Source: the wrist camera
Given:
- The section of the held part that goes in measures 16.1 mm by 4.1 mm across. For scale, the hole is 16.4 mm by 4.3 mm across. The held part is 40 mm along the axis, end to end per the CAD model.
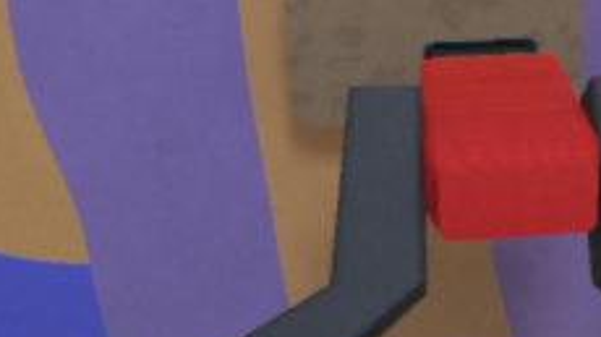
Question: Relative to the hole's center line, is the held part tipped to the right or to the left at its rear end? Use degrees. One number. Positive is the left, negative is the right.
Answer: 0
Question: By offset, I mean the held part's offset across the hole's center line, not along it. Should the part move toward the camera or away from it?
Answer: toward
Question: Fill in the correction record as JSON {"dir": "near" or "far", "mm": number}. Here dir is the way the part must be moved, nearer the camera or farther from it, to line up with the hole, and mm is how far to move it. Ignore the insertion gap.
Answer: {"dir": "near", "mm": 0.9}
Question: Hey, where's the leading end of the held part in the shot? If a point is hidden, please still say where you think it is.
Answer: (484,68)
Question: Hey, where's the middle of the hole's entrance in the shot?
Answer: (480,54)
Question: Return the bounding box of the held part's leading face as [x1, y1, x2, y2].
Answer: [426, 52, 541, 83]
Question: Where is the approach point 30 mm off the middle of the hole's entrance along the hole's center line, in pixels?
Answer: (502,141)
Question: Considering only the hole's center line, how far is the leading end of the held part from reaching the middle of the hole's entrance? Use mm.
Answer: 3.5 mm
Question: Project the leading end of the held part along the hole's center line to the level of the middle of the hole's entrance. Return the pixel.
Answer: (482,59)
